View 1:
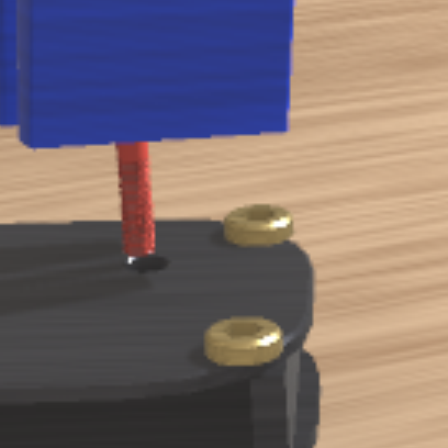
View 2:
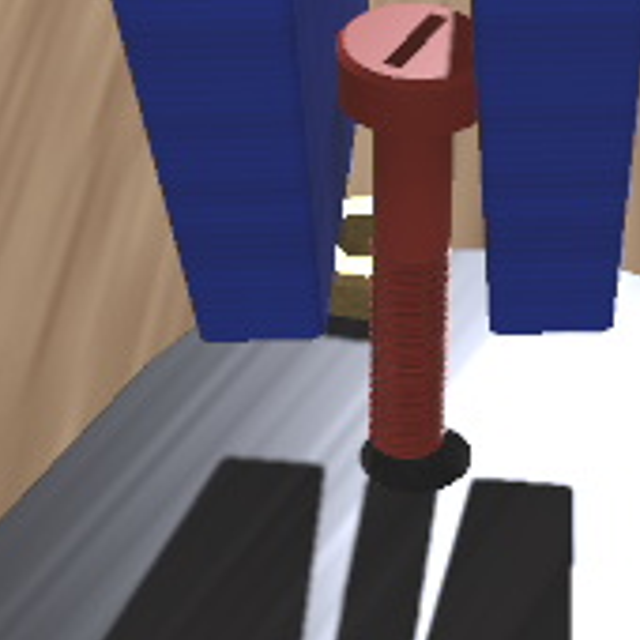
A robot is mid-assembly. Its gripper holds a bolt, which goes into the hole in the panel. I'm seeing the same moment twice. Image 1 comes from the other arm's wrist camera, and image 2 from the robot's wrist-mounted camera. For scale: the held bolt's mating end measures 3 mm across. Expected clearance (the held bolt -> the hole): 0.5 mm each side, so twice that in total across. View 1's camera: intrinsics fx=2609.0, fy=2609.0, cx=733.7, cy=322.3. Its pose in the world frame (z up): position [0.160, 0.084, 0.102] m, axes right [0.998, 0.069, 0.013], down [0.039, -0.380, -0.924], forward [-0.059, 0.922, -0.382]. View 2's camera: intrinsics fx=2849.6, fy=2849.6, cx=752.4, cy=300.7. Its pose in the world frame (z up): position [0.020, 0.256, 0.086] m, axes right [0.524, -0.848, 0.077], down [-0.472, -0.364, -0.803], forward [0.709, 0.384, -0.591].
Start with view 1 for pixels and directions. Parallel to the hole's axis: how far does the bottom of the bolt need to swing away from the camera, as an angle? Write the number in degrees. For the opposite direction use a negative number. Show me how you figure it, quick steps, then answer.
Bottom at [140, 250]
10 mm back along its center line: [132, 149]
If it were straight, that would be at [132, 149]
The difference has a component of 0.4 px closer to the camera
At about 3.42 px/mm, that's 0.4 / 3.42 = 0.1 mm
Its tail end leans asin(0.1 / 10) = 1° that way, so its bottom points farther from the camera
Final answer: -1
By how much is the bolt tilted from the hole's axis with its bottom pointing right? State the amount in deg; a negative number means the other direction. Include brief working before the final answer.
Bottom at [140, 250]
10 mm back along its center line: [132, 149]
If it were straight, that would be at [132, 149]
The difference has a component of 0.2 px right
At about 11.09 px/mm, that's 0.2 / 11.09 = 0.0 mm
Its tail end leans asin(0.0 / 10) = 0° that way
Final answer: 0
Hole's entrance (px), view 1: [146, 264]
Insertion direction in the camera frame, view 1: [-0.01, 0.92, 0.38]
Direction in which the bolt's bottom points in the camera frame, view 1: [-0.02, 0.92, 0.39]
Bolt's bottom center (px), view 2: [407, 436]
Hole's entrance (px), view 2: [416, 456]
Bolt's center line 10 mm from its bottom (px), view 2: [411, 228]
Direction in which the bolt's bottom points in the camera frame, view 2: [-0.09, 0.80, 0.59]
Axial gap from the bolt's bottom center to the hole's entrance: 1.3 mm
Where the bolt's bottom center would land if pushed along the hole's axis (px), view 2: [406, 462]
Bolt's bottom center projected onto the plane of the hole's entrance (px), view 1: [141, 263]
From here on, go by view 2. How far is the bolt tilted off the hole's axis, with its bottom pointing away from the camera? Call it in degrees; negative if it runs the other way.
0
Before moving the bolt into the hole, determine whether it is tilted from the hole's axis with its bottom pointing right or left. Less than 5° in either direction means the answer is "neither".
neither
